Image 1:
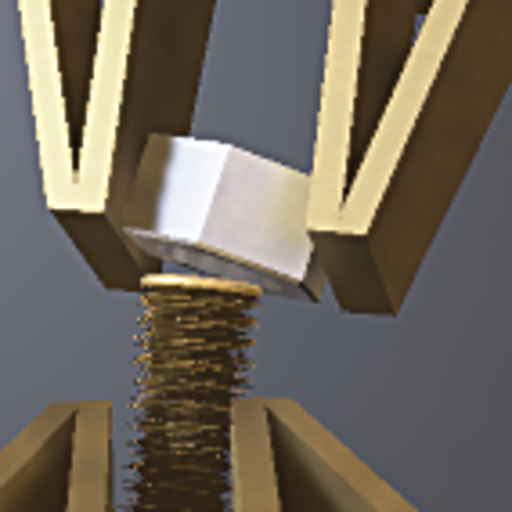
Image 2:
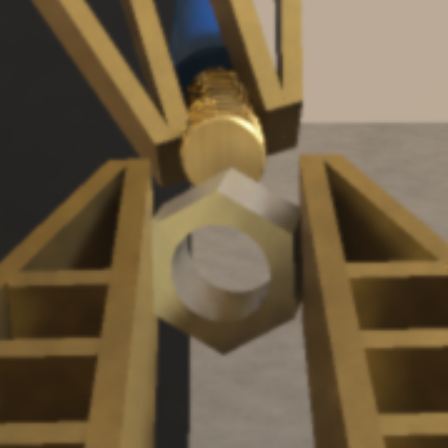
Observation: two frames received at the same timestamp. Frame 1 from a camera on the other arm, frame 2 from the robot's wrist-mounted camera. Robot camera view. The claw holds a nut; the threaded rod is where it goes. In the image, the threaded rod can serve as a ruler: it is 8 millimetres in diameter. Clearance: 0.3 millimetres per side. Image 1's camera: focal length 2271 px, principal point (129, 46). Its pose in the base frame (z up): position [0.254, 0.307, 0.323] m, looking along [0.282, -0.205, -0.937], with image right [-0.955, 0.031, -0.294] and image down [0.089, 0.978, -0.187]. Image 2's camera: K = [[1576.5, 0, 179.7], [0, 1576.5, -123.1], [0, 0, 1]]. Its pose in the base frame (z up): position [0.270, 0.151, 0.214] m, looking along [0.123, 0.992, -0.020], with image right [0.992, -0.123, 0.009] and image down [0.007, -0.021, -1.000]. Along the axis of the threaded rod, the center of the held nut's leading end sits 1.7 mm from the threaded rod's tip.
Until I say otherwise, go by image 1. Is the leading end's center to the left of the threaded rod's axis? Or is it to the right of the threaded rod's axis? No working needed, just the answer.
right
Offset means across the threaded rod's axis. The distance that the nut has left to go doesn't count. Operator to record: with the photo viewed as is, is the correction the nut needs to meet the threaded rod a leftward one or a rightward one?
Leftward
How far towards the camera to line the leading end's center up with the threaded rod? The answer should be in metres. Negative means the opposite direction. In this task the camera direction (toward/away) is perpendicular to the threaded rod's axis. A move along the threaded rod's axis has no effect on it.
0.0075
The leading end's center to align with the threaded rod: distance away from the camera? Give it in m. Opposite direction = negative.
-0.0075
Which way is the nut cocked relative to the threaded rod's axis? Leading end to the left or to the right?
left
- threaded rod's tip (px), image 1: (202, 282)
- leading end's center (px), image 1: (219, 267)
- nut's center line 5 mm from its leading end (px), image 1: (242, 197)
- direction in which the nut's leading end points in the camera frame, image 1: [-0.32, 0.92, -0.20]
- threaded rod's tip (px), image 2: (223, 158)
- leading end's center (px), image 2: (234, 245)
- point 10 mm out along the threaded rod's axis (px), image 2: (225, 184)
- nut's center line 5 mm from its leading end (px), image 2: (224, 265)
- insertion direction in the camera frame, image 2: [0.01, -0.04, 1.00]
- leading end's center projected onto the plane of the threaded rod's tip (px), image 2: (234, 240)
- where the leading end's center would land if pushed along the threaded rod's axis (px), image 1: (216, 293)
